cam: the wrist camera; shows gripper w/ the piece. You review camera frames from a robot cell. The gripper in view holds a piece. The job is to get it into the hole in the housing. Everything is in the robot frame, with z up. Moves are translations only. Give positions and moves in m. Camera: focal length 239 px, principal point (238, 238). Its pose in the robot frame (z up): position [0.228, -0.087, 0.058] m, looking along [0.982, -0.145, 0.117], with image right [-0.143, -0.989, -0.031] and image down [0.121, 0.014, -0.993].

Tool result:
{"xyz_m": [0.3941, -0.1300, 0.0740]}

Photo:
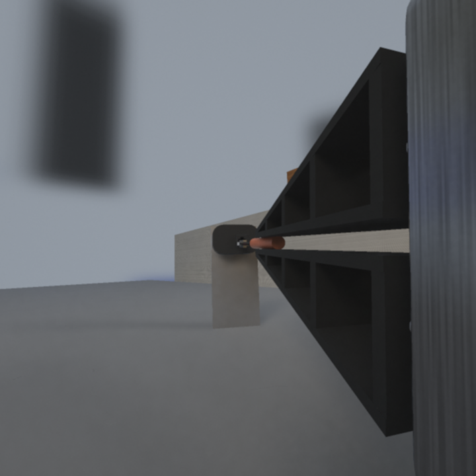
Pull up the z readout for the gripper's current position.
0.0740 m
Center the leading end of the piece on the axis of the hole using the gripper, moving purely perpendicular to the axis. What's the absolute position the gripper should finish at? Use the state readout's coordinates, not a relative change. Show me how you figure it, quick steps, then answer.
Now at [0.3941, -0.1300, 0.0740]
Move by [0.0000, -0.0024, 0.0037]
x: 0.3941 + 0.0000 = 0.3941
y: -0.1300 - 0.0024 = -0.1324
z: 0.0740 + 0.0037 = 0.0777
=> [0.3941, -0.1324, 0.0777]
